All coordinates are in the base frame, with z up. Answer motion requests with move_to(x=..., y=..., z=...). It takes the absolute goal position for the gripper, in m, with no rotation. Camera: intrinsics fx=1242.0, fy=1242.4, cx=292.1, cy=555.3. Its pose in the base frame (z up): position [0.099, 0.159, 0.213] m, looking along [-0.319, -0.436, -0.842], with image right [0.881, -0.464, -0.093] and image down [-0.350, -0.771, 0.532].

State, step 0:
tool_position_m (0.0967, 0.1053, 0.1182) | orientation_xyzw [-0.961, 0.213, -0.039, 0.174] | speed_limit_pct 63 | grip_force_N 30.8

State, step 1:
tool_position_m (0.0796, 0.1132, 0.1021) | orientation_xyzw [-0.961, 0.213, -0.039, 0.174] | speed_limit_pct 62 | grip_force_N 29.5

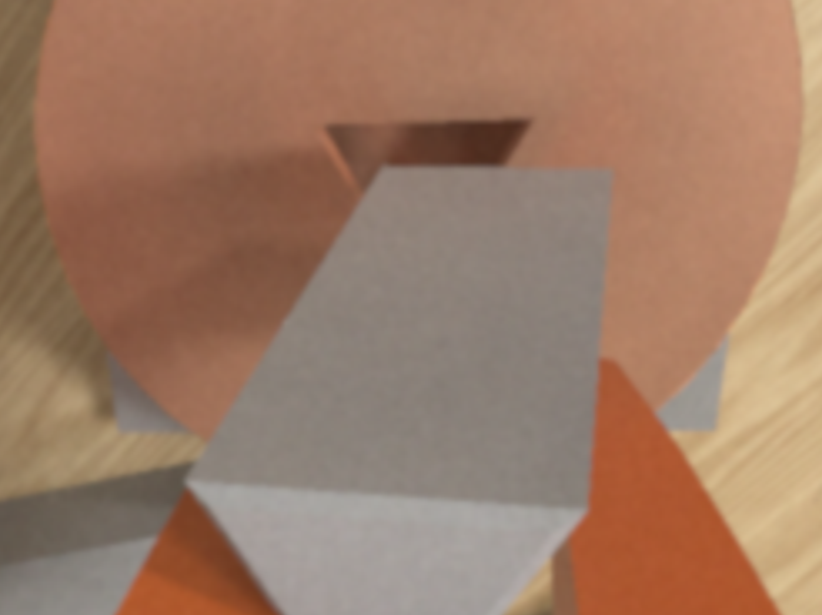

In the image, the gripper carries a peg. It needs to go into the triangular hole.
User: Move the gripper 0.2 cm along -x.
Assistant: move_to(x=0.0776, y=0.1132, z=0.1021)
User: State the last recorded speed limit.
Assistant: 62%
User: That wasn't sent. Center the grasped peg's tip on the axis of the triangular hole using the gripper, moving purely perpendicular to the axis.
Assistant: move_to(x=0.0715, y=0.1175, z=0.1021)
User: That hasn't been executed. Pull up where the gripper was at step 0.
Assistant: (0.0967, 0.1053, 0.1182)
